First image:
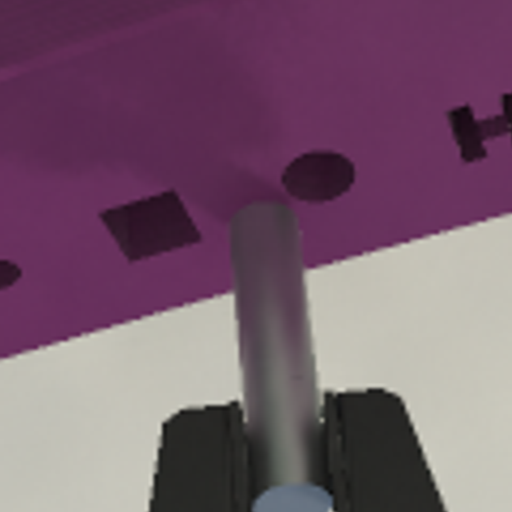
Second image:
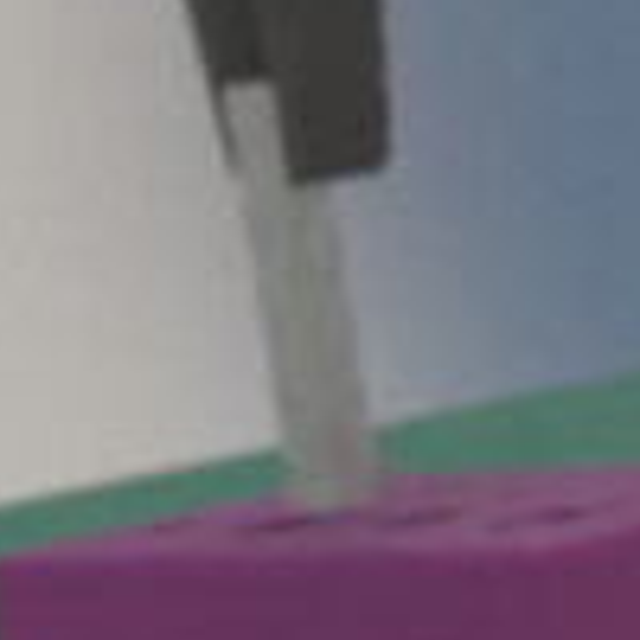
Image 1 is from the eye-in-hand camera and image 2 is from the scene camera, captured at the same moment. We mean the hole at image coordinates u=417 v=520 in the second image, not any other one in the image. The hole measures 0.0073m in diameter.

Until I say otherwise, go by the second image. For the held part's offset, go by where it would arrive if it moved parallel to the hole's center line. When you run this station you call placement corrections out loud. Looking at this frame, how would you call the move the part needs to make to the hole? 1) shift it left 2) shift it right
2
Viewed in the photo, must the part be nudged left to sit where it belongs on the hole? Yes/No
No
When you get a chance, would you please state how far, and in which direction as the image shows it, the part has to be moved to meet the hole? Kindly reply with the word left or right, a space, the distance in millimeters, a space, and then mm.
right 6.0 mm
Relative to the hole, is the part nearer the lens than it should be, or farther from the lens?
Farther
